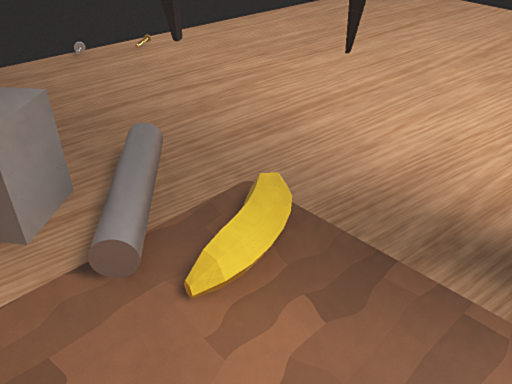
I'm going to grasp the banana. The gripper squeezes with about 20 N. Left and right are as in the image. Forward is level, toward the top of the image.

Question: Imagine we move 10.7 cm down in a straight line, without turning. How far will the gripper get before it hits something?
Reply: All the way
